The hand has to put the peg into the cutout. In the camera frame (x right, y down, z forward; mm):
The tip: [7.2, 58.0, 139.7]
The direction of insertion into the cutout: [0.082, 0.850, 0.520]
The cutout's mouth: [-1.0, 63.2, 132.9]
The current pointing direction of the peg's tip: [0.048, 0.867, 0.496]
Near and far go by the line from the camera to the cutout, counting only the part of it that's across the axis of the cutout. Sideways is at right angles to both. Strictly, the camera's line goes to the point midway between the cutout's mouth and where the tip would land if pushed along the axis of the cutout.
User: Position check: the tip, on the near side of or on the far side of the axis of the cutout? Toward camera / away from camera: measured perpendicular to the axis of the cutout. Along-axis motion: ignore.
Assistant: far side
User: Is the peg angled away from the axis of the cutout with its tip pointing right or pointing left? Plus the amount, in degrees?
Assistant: left, 2°
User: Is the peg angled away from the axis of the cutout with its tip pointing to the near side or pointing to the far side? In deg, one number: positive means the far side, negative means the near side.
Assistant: -2
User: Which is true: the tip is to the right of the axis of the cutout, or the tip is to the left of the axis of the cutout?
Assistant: right
